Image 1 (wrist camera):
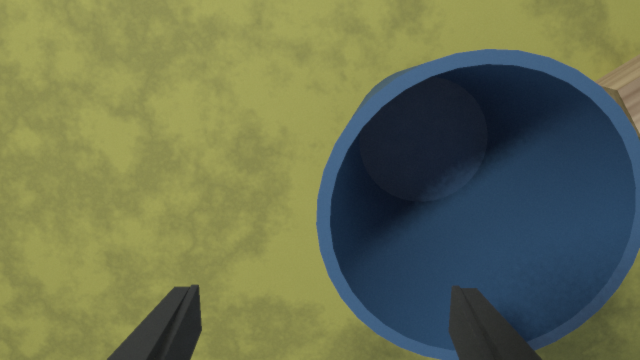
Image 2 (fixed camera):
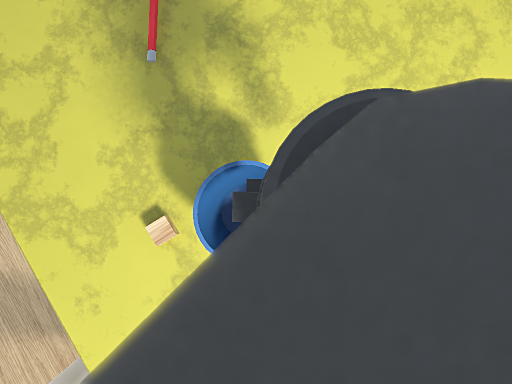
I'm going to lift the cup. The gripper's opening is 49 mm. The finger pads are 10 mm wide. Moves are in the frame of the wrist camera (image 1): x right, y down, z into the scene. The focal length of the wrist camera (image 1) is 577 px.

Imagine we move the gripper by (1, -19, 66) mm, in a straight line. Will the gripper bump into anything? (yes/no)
no
